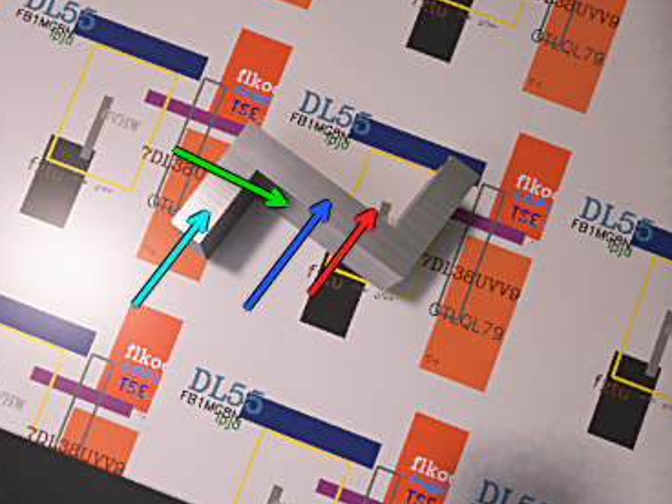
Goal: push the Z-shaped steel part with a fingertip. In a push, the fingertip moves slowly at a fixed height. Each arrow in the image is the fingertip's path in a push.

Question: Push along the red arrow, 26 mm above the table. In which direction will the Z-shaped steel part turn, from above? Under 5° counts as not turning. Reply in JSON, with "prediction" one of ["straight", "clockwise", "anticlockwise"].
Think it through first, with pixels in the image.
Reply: The push goes from (311, 292) to (372, 212).
In the image, it goes mostly up.
The center of mass is at (320, 212). Projected to the push's height, it's at (323, 205).
The push's line passes right of the center of mass.
Pushing up, right of the center of mass, turns it counterclockwise.
Answer: {"prediction": "anticlockwise"}
